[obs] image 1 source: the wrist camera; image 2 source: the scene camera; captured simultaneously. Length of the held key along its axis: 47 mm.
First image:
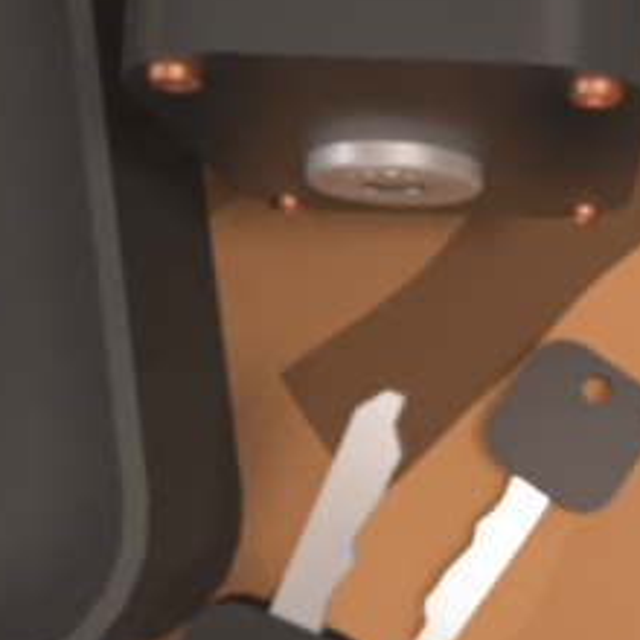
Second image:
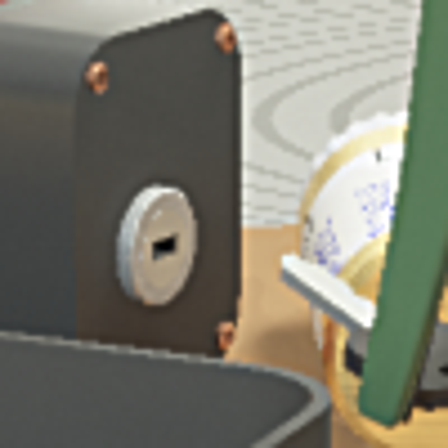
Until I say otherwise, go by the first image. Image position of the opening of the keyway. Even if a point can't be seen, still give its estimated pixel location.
(394, 187)

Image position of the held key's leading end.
(397, 392)

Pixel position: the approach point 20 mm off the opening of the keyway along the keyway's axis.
(387, 378)

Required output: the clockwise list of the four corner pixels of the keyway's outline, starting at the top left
(361, 182), (424, 184), (427, 191), (365, 189)

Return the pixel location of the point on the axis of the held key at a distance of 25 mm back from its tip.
(303, 612)

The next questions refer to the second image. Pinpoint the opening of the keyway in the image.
(164, 247)

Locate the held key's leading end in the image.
(286, 262)

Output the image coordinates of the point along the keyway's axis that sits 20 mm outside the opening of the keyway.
(274, 266)

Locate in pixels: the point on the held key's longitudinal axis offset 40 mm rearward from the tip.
(441, 375)

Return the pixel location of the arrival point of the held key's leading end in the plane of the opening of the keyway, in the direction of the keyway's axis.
(168, 242)

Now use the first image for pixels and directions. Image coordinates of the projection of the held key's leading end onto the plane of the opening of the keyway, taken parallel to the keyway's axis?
(405, 186)

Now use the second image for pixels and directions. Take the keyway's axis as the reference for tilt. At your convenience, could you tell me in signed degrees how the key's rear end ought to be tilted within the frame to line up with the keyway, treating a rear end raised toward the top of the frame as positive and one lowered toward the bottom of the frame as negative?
+18°

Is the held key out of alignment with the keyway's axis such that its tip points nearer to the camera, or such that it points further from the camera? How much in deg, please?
further, 18 deg

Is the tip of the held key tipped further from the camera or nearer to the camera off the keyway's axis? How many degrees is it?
further, 18 deg

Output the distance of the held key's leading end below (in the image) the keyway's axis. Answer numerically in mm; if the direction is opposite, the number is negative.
-0.9

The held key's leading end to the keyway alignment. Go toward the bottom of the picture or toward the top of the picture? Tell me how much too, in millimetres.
down, 0.9 mm

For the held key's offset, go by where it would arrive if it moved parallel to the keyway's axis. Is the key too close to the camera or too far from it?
Too far

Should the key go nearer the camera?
Yes
